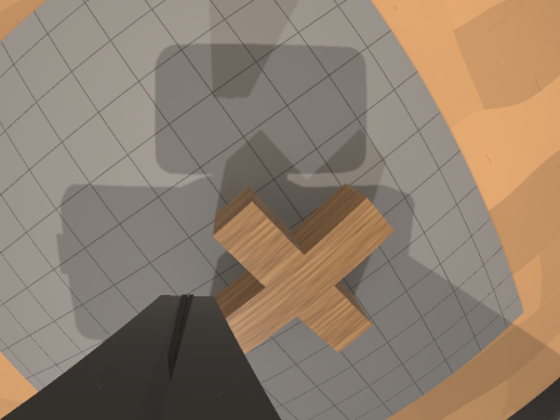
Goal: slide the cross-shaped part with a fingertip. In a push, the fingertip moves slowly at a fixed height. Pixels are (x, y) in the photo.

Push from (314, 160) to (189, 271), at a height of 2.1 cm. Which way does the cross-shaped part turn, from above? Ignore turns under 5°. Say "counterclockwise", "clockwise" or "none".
counterclockwise
